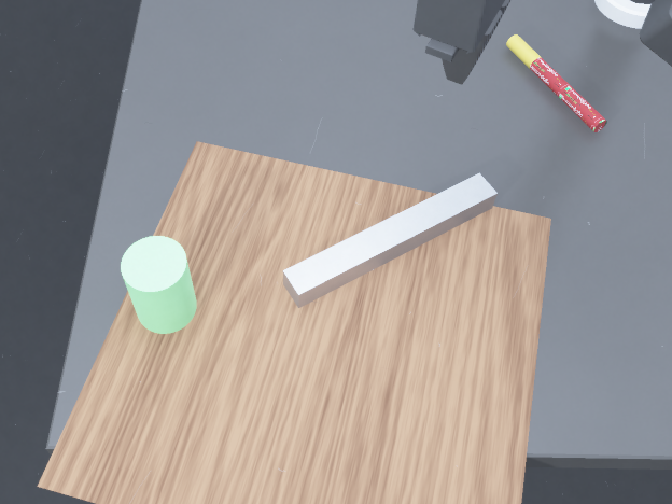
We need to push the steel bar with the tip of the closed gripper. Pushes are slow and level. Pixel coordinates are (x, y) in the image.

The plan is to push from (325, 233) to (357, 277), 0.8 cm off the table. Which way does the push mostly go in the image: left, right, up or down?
down

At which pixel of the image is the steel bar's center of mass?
(392, 237)

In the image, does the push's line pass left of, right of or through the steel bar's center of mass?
Left of it

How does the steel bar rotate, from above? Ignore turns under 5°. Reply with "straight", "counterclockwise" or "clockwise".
counterclockwise
